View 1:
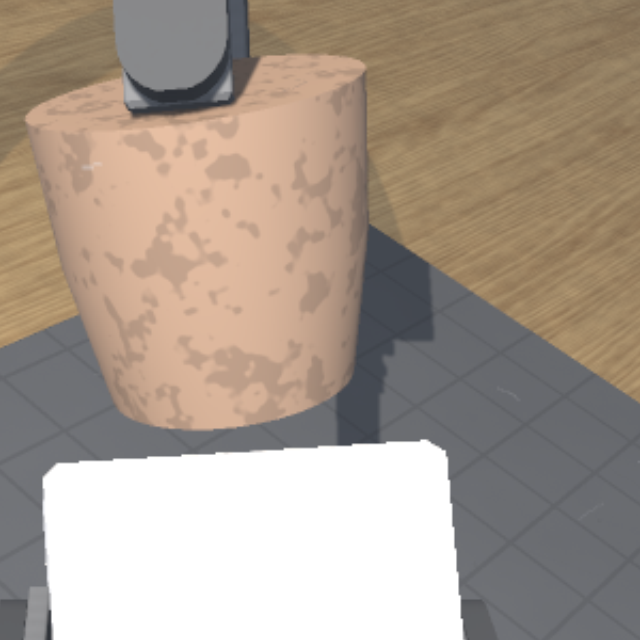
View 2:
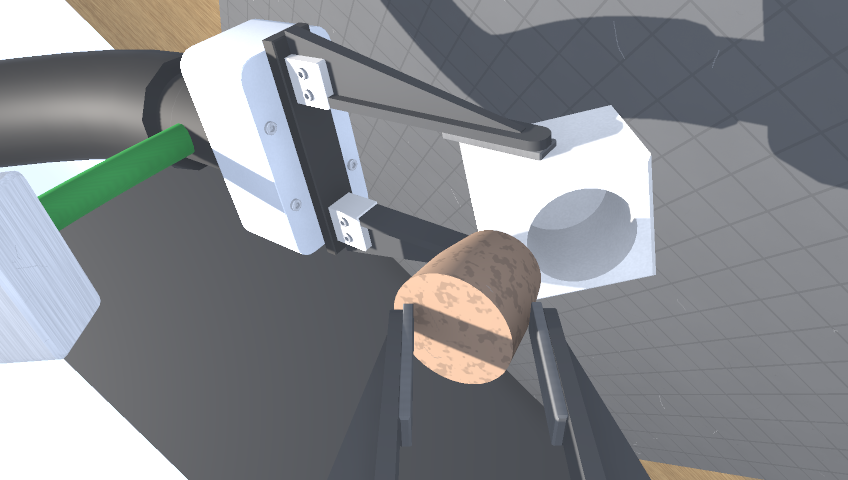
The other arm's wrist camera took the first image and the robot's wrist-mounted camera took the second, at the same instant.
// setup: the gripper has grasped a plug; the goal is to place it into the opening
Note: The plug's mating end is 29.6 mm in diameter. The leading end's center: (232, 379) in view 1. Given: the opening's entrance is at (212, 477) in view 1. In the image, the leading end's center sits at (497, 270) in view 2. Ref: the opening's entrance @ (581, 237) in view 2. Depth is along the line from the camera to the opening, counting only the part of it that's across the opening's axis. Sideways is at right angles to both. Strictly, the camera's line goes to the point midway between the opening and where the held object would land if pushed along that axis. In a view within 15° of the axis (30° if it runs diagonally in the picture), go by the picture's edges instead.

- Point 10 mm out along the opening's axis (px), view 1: (205, 394)
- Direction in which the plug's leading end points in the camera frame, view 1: [0.15, 0.89, 0.42]
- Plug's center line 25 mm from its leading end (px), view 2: (457, 322)
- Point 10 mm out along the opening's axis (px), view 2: (591, 257)
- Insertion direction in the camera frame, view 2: [-0.03, -0.54, 0.84]
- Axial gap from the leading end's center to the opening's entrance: 8 mm
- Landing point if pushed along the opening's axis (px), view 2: (494, 254)
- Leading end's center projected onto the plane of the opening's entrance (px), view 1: (237, 454)

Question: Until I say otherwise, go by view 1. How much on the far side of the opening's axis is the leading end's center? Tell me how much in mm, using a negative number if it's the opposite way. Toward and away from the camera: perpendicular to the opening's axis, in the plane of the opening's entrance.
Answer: -25

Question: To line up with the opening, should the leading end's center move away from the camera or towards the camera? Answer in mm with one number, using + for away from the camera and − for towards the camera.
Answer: 25

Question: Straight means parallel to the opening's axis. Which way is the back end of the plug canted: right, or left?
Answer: It's canted left.

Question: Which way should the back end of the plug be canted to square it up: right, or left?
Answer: It should be canted right.

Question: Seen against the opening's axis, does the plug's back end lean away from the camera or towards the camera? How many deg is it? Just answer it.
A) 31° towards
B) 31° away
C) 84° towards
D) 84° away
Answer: A

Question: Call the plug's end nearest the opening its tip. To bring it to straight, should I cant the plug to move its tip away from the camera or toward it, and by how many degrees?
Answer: Tip toward the camera, 31°
